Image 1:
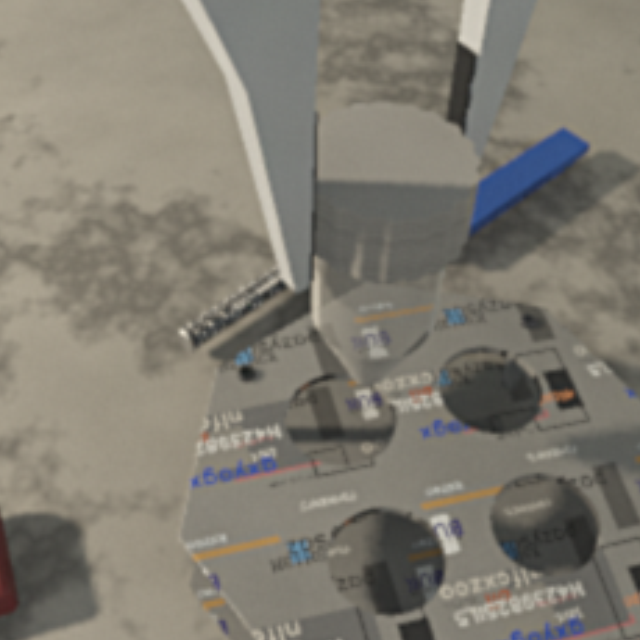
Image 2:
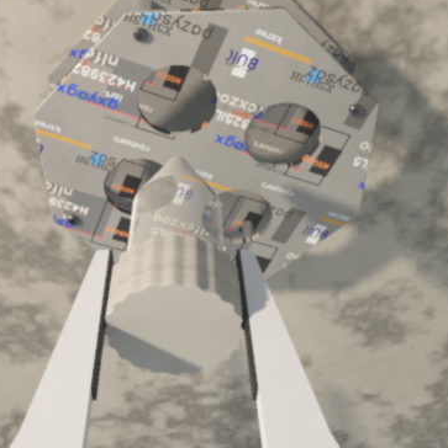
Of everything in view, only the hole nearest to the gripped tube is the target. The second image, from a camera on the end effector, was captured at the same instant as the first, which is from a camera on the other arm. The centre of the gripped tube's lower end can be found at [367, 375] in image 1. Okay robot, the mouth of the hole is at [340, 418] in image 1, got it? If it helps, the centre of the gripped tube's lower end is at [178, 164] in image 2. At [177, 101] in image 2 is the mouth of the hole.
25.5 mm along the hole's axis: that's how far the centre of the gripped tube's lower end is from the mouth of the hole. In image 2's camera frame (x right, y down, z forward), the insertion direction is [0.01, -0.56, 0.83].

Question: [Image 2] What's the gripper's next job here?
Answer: Shift the gripped tube 7.4 mm toward the viewer. Then push it straight in.
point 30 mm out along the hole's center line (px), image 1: [346, 340]
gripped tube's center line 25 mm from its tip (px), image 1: [375, 299]
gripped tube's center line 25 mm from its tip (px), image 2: [176, 219]
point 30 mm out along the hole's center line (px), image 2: [177, 152]
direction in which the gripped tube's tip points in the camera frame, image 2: [0.02, -0.57, 0.82]
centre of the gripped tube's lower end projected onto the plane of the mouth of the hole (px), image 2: [178, 121]
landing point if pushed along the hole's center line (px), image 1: [360, 439]
